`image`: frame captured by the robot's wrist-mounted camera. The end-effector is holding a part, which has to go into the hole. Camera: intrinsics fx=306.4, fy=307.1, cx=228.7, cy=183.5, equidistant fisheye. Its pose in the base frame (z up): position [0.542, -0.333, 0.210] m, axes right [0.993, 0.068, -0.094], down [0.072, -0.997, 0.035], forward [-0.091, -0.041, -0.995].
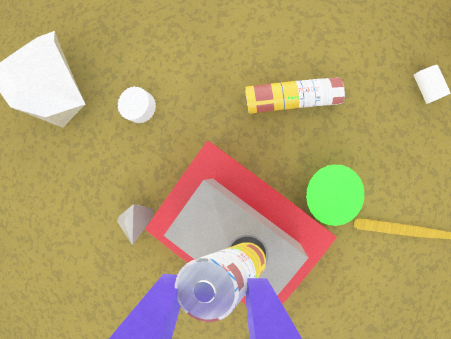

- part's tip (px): (246, 261)
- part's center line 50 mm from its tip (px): (219, 281)
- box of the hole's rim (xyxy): [228, 237, 266, 273]
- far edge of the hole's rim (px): (244, 273)
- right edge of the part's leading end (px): (265, 264)
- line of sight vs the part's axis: 12°
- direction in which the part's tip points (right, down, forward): [0.23, 0.12, 0.97]
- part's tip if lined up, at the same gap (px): (246, 261)
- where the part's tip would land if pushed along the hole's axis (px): (247, 255)
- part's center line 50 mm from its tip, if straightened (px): (240, 304)

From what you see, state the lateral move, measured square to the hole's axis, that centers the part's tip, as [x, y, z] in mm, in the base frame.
[-0.2, 0.1, 0.0]

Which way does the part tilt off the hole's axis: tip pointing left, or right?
right

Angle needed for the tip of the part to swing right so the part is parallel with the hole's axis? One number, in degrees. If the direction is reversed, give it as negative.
-9

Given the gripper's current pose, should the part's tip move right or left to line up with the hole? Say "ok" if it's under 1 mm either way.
ok

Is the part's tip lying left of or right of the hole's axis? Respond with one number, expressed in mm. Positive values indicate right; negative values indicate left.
+0.2

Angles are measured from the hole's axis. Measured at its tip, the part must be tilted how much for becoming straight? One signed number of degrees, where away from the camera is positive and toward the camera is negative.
-8°

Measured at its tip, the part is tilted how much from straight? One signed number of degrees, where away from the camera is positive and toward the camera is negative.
+8°

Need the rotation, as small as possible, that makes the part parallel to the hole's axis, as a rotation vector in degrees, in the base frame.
[8, 9, 0]
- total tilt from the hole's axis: 12°
